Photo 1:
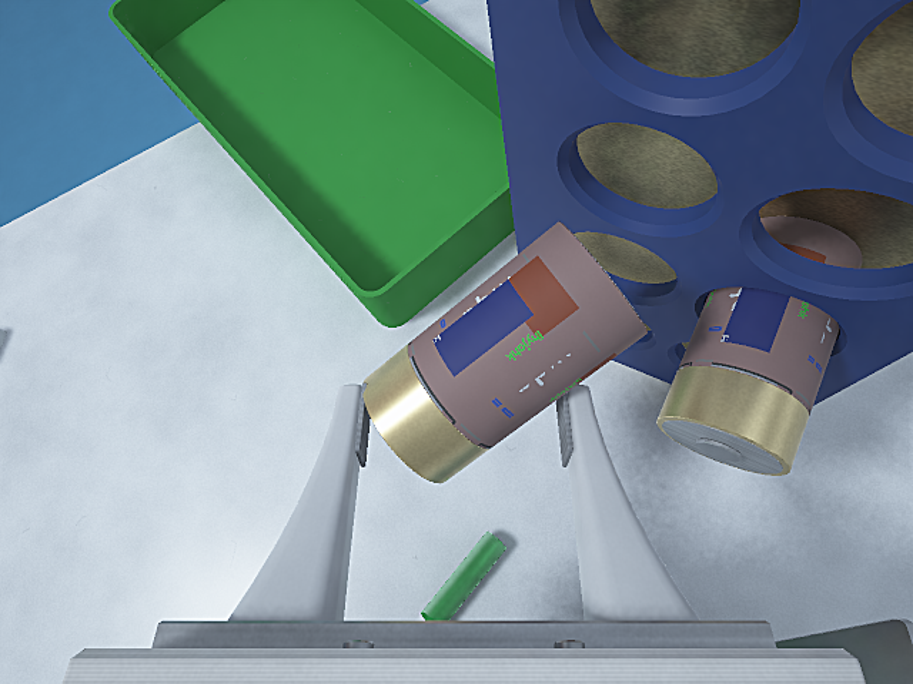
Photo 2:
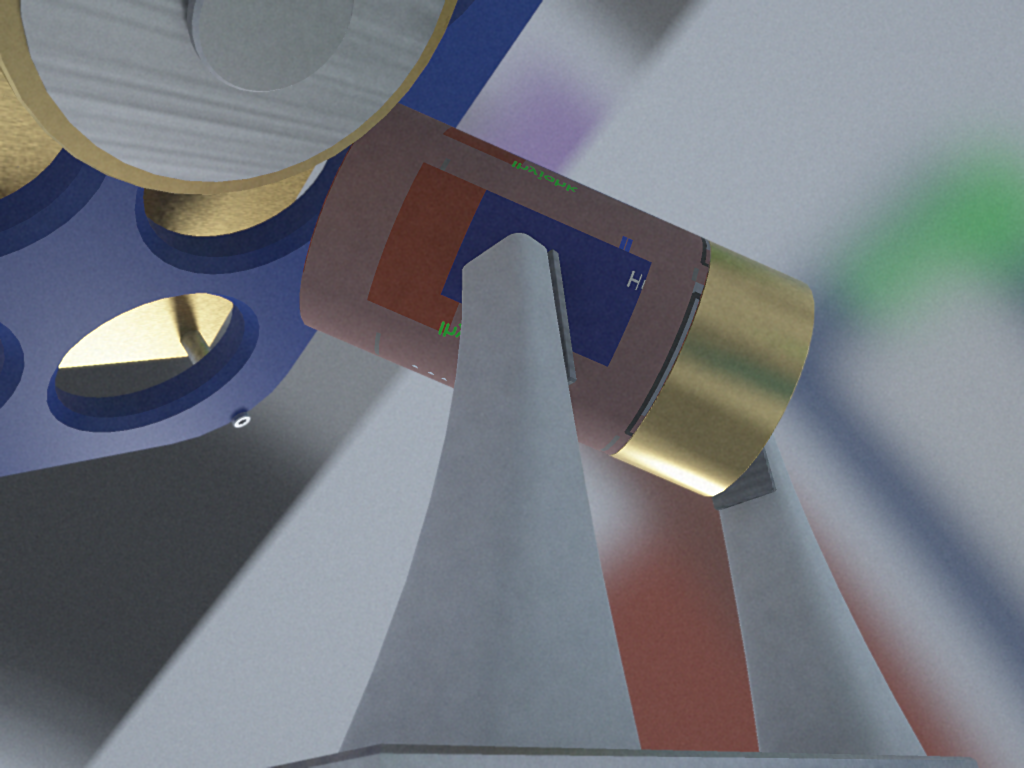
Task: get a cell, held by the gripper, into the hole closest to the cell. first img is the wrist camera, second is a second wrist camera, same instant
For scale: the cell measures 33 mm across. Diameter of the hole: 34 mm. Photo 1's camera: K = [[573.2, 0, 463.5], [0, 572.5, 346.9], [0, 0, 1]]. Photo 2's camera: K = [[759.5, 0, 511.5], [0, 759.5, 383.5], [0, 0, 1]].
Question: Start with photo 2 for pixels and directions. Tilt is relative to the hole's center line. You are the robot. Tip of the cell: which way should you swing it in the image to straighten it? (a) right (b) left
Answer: a
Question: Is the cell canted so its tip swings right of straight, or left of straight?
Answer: Left
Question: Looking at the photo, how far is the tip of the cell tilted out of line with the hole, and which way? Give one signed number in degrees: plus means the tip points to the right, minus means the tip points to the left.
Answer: -31°
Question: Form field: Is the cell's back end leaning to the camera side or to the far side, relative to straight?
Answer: The back end leans 17° to the far side.
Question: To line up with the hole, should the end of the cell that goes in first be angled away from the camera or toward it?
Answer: away
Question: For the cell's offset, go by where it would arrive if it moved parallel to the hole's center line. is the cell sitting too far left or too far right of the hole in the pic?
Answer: too far right
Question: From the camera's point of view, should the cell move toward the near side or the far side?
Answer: Toward the far side.
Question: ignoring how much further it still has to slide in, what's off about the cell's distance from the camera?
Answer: it's too close
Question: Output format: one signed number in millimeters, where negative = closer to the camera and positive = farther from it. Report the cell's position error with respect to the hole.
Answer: -6.9
